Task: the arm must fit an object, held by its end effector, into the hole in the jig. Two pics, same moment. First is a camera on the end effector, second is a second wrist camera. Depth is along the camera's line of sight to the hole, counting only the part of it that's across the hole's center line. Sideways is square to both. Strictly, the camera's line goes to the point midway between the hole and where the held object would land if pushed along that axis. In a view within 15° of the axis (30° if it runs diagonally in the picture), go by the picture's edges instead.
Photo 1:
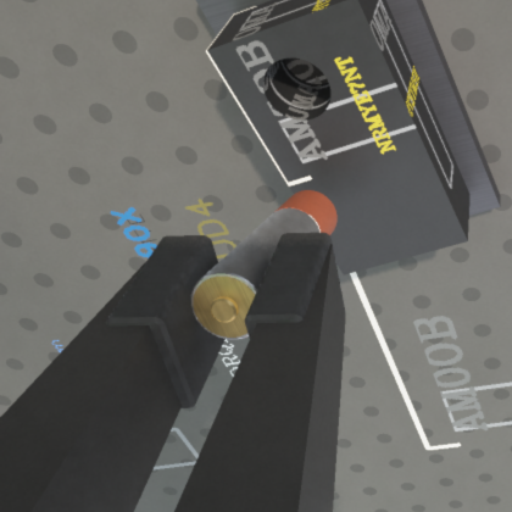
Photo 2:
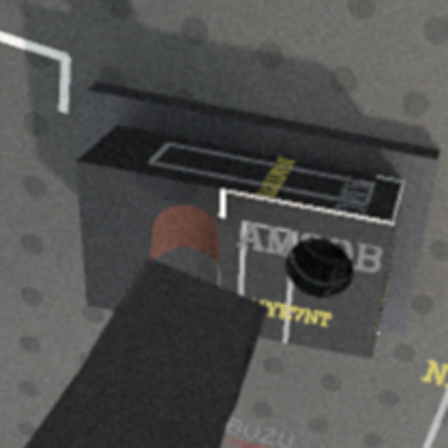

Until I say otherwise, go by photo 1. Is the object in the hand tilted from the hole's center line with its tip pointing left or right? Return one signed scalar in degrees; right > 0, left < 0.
10
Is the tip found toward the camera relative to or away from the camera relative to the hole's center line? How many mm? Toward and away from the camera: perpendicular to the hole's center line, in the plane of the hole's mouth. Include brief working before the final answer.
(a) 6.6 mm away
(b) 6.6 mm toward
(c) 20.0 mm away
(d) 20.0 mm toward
Photo 1: tip at (311, 215), hole at (297, 89)
Photo 2: tip at (185, 231), hole at (319, 268)
Let g be the gap along the axis, d the offset away from photo 1's camera, and s the offset to the right in photo 1
s ≈ 10.8 mm
In photo 1 it looks 20.6 mm out along the axis: 0.49 g + 0.87 d - 0.07 s = 20.6
In photo 2 it looks 2.4 mm out along the axis: 0.52 g - 0.47 d + 0.71 s = 2.4
Solving: g = 8.0 mm, d = 20.0 mm
Answer: c
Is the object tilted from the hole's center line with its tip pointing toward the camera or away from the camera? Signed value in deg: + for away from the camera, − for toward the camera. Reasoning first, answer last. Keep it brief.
If it were straight, the object would be seen about 38° from end-on
It's seen about 23° from end-on
Its back end leans 38 - 23 = 15° toward the camera, so its tip points away from the camera
Answer: 15
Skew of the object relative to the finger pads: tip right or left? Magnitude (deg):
right, 1°
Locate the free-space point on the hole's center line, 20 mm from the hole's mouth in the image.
(271, 144)
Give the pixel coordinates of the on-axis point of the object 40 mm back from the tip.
(236, 296)
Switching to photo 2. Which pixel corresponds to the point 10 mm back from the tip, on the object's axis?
(185, 265)
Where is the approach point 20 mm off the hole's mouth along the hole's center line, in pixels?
(295, 329)
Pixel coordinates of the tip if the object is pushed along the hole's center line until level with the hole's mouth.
(200, 211)
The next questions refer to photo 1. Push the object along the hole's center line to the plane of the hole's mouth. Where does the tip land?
(318, 193)
